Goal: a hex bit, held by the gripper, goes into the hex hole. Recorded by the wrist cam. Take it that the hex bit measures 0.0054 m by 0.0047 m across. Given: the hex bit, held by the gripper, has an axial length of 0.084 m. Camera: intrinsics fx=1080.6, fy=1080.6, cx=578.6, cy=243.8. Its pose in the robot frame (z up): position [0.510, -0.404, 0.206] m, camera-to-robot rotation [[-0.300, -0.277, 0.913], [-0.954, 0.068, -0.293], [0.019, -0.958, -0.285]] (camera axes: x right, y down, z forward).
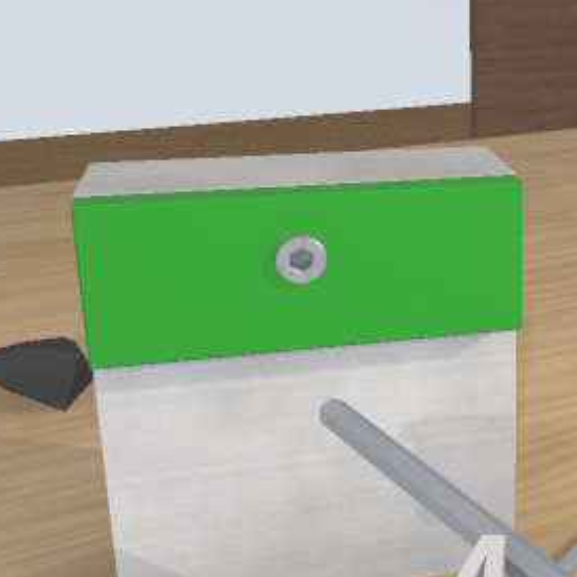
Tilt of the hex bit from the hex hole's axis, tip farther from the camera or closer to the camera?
Closer
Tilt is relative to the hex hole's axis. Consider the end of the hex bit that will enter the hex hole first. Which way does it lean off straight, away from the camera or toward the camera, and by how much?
Toward the camera, 5°
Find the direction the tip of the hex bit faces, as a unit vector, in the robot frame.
[0.93, 0.37, 0.02]
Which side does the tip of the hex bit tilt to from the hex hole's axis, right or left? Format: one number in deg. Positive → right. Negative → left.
-21
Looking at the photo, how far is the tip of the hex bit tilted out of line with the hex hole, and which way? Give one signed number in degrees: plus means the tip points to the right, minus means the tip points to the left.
-21°
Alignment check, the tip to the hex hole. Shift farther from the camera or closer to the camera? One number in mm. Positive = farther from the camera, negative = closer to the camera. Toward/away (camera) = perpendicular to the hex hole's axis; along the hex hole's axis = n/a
-0.5
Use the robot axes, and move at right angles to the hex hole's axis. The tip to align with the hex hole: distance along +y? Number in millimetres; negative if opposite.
-0.6
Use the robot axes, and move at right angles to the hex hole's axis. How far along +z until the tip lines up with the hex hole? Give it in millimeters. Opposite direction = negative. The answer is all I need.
0.6
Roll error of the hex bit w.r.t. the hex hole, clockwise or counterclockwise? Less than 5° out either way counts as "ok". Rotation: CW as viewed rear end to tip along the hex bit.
ok
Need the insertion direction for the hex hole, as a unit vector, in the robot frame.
[1.00, 0.00, 0.00]
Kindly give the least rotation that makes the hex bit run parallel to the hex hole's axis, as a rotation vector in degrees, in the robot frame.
[0, 1, -22]
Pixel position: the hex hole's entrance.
[301, 260]
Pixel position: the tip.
[331, 411]
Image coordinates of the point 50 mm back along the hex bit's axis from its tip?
[492, 538]
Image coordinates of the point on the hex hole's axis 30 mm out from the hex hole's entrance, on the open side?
[310, 299]
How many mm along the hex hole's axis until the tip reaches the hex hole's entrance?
89.2 mm
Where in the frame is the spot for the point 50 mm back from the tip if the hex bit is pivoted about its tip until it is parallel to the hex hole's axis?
[364, 566]
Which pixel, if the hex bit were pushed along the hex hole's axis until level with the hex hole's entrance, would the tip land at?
[299, 263]
